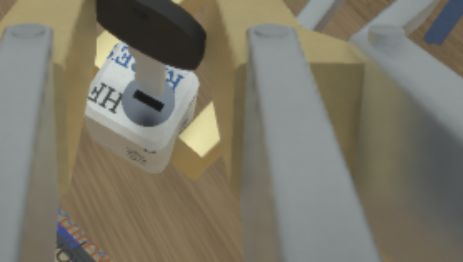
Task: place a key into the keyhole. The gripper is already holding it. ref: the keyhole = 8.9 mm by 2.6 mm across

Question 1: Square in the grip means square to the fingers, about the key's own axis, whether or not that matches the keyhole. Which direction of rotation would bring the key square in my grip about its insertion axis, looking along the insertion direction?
Counterclockwise

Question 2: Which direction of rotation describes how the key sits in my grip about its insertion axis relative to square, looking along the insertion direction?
Clockwise

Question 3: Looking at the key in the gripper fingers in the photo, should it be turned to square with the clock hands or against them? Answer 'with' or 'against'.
against
